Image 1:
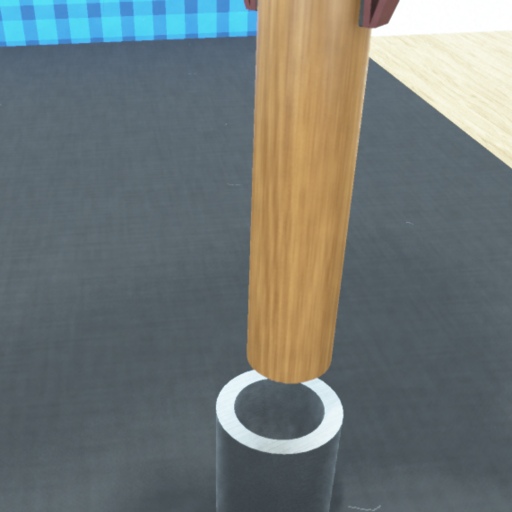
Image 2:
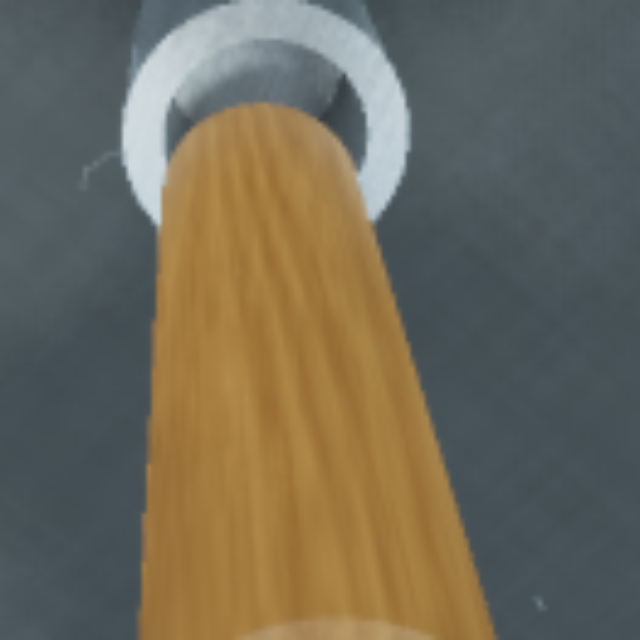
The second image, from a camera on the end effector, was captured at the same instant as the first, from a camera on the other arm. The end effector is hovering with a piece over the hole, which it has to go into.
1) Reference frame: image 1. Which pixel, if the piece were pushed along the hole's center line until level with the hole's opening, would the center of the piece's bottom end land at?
[284, 408]
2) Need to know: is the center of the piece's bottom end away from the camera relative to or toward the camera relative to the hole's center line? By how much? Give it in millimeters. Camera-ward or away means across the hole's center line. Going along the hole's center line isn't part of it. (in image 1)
0.5 mm toward
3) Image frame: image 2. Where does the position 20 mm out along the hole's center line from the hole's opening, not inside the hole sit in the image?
[271, 179]
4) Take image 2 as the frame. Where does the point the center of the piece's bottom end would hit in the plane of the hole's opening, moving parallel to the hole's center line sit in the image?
[253, 142]
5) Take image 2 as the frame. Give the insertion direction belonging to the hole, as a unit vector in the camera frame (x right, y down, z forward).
[0.00, -0.37, 0.93]
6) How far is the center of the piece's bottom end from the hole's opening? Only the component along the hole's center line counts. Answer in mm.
24.3 mm
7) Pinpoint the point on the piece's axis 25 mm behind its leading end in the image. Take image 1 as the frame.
[292, 303]
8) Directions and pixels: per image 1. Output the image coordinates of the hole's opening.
[279, 407]
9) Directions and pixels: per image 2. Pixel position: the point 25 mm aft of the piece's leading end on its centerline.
[266, 255]
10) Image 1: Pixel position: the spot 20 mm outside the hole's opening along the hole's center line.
[282, 367]
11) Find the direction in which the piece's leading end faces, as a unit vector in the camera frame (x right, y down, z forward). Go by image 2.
[0.00, -0.36, 0.93]
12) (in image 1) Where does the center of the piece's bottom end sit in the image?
[288, 359]
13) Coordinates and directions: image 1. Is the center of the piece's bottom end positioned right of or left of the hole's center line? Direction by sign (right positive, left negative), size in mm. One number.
2.2
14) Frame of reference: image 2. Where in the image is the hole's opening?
[265, 138]
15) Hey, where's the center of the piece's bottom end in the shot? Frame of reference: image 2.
[259, 192]
